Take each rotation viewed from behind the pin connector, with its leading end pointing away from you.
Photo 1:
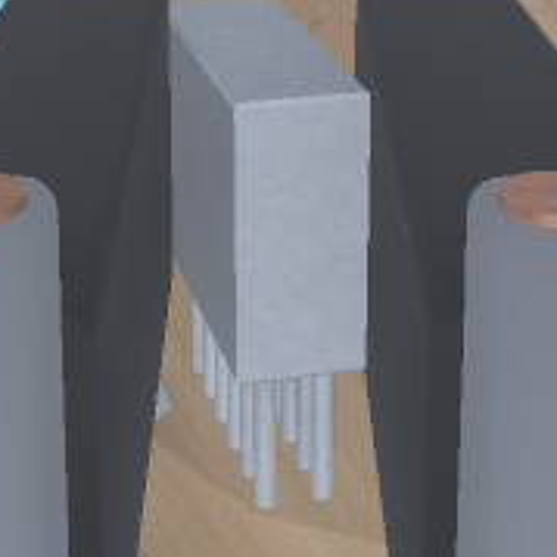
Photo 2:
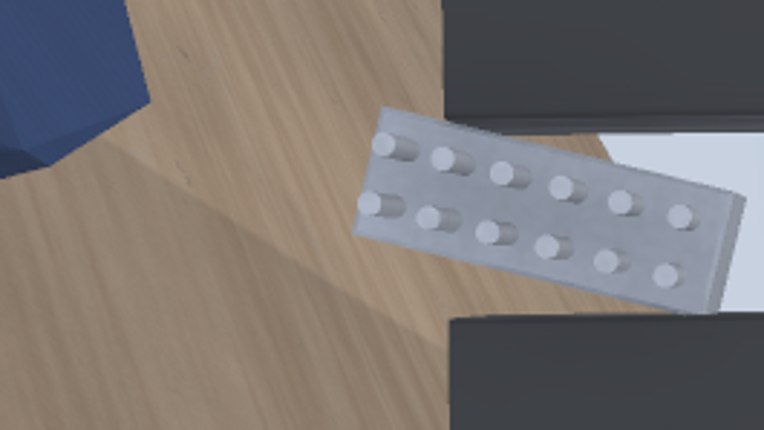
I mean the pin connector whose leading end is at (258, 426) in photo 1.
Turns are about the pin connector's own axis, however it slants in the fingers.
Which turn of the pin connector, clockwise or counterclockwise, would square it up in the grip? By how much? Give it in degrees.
clockwise, 14°
